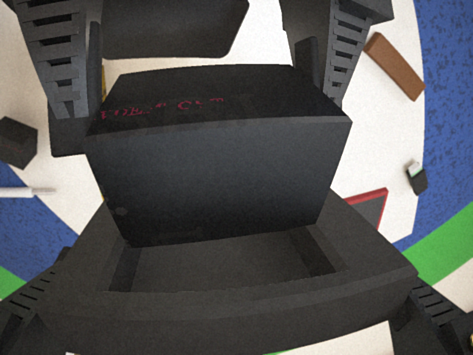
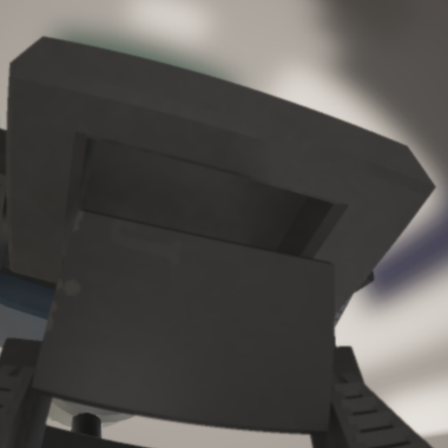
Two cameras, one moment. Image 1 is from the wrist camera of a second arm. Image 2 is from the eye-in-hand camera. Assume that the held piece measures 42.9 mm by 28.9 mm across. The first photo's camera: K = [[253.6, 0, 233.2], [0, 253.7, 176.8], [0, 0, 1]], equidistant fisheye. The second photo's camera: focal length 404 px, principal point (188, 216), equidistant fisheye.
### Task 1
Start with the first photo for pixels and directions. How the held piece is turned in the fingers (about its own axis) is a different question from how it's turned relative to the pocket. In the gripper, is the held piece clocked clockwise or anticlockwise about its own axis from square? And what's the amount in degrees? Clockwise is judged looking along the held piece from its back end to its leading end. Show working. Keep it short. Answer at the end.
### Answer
Across its leading end, its midline runs from (136, 202) to (292, 184)
Square in the fingers, that would run from (136, 211) to (287, 176)
So it's rolled about 9° clockwise
=> Clockwise, 9°
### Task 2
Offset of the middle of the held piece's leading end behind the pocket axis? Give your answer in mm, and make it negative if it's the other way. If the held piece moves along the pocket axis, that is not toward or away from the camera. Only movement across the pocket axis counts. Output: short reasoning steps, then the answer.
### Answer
The first photo: leading end at (216, 193), pocket at (218, 233)
The second photo: leading end at (195, 266), pocket at (191, 244)
Let g be the gap along the axis, d the offset away from the first photo's camera, and s the offset to the right in the first photo
s ≈ 0.0 mm
In the first photo it looks 10.1 mm out along the axis: 0.83 g + 0.55 d = 10.1
In the second photo it looks 4.2 mm out along the axis: 0.7 g - 0.68 d + 0.21 s = 4.2
Solving: g = 9.7 mm, d = 3.8 mm
=> 3.8
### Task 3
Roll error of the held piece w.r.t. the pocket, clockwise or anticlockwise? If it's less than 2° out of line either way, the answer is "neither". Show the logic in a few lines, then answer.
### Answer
Across its leading end, its midline runs from (136, 202) to (292, 184)
Matched to the pocket, that would run from (137, 198) to (293, 188)
So it's rolled about 4° anticlockwise
=> Anticlockwise
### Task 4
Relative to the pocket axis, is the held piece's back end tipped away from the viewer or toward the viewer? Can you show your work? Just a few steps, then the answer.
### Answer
If it were straight, the held piece would be seen about 65° from end-on
It's seen about 44° from end-on
Its back end leans 65 - 44 = 21° toward the viewer, so its leading end points away from the viewer
=> Toward
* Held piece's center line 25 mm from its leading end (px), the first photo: (214, 103)
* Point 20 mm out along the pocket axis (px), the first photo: (215, 159)
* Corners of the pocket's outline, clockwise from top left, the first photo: (137, 206), (288, 196), (338, 265), (105, 284)
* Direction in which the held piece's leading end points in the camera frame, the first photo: [-0.03, 0.74, 0.67]
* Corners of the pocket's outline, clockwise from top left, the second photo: (84, 143), (336, 209), (265, 313), (68, 271)
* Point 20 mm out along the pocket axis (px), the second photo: (187, 322)
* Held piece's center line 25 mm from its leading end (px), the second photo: (175, 399)
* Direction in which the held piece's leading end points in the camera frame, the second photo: [0.15, -0.87, 0.48]
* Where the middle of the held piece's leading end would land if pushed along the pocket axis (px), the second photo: (197, 232)
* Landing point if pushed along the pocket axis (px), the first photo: (217, 225)
